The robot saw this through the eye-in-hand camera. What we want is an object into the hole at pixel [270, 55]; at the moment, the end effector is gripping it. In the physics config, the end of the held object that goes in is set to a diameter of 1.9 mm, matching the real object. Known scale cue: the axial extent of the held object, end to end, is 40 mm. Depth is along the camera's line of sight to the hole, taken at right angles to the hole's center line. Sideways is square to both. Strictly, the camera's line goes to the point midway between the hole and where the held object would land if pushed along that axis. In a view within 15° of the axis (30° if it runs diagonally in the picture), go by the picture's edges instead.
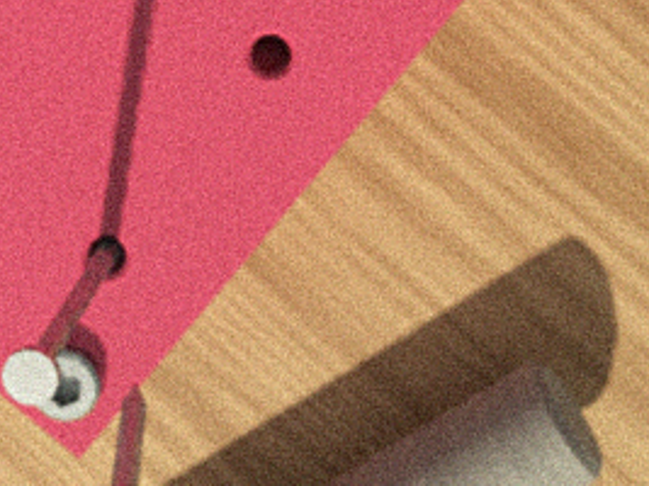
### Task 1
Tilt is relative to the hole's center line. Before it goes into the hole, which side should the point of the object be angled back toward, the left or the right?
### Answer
It should be angled back toward the right.
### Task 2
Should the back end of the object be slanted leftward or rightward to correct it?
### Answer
It should be slanted leftward.
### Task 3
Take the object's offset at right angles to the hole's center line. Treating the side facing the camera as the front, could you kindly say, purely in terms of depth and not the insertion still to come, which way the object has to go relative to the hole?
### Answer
Toward the front
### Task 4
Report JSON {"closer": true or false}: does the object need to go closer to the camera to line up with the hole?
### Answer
{"closer": true}
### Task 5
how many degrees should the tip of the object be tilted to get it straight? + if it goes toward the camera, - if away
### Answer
-3°
